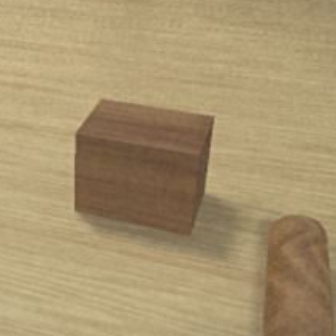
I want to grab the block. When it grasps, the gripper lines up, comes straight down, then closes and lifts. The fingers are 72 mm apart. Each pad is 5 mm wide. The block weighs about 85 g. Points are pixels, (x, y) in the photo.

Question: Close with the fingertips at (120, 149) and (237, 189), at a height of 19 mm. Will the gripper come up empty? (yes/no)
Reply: yes
